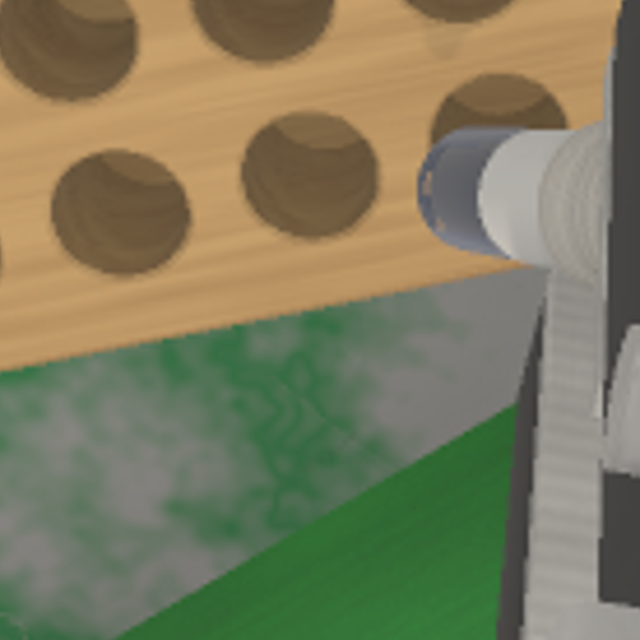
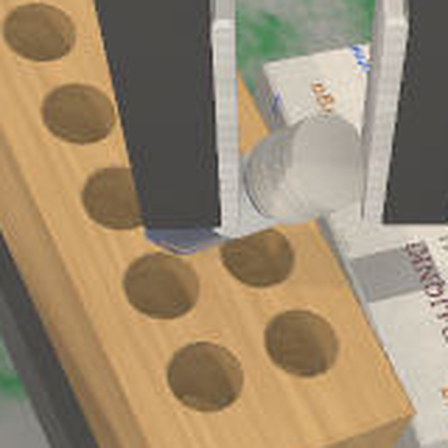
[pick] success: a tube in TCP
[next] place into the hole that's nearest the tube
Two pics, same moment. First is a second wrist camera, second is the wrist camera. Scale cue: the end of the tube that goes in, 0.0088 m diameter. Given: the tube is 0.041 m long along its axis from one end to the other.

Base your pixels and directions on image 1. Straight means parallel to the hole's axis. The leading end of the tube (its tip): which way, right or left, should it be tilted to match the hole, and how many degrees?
Right, 20°

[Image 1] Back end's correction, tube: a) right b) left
b

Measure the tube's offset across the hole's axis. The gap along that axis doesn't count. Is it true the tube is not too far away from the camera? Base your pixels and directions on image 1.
No

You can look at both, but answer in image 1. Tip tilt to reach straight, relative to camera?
21° toward the camera.

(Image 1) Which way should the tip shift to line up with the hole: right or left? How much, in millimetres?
4.6 mm right

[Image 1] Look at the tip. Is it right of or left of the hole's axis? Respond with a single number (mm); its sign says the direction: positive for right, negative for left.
-4.6
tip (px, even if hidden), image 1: (438, 184)
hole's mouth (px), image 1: (500, 140)
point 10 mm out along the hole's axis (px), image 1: (501, 192)
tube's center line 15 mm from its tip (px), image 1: (512, 193)
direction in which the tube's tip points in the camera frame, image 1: [-0.42, -0.01, 0.91]
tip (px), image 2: (151, 233)
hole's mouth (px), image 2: (162, 284)
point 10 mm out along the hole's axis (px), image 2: (169, 246)
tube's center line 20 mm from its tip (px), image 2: (229, 202)
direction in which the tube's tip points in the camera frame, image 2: [-0.57, 0.02, 0.82]
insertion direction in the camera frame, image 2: [-0.19, 0.34, 0.92]
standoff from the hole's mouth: 5.9 mm
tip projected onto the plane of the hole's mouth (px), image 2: (147, 255)
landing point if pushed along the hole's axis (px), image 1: (439, 153)

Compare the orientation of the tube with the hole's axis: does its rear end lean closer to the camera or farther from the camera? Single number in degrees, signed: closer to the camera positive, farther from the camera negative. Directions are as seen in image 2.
14

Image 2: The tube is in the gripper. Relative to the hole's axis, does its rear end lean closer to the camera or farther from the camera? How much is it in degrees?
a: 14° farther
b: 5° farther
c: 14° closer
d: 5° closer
c
